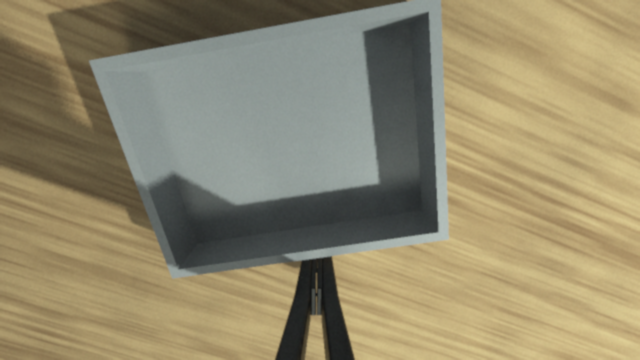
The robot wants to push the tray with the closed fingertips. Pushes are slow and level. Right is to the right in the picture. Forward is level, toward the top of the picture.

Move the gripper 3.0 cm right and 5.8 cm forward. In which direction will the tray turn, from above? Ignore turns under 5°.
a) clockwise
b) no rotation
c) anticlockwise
c
